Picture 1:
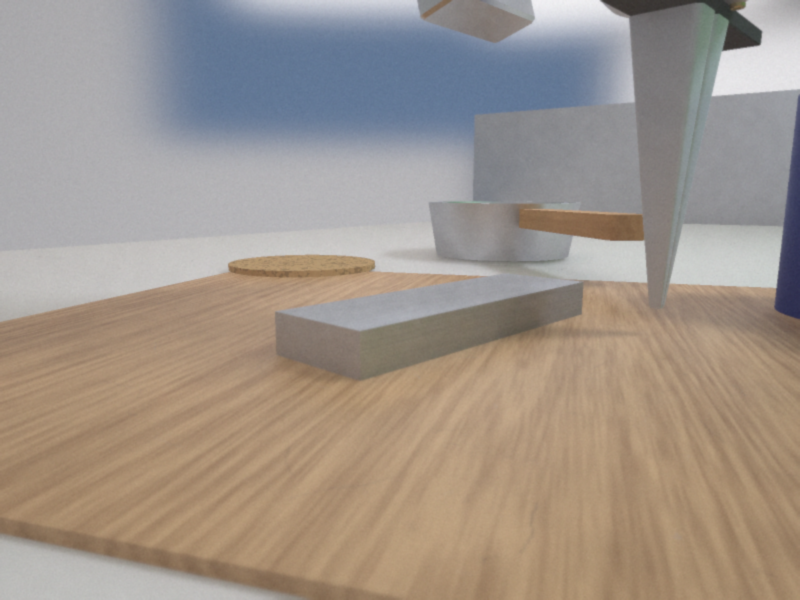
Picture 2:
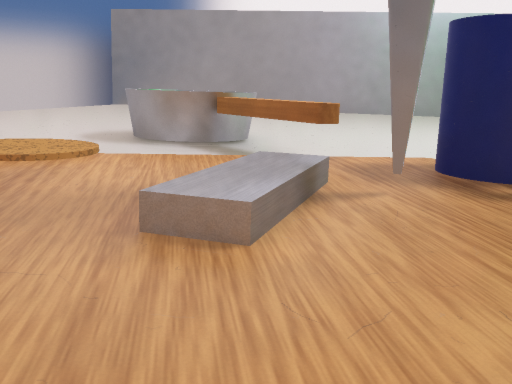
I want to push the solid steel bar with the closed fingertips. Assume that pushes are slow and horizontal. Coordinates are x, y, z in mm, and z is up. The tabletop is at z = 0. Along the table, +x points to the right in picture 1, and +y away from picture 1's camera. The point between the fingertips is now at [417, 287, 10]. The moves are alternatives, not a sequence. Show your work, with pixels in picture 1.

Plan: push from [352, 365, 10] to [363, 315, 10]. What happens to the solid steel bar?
Center of mass: [451, 313]
Path: [457, 278] to [494, 294]
Looking along the push, its line passes 24 mm left of the center of mass.
Pushing on the left turns it clockwise.
Answer: It slides, and turns clockwise by about 15° (seen from above).

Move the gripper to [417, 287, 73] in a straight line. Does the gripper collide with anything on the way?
Path of the gripper's tip: [656, 307] to [670, 127]
Height above the table: 10 mm to 73 mm
Nothing is in the way.
Answer: No.
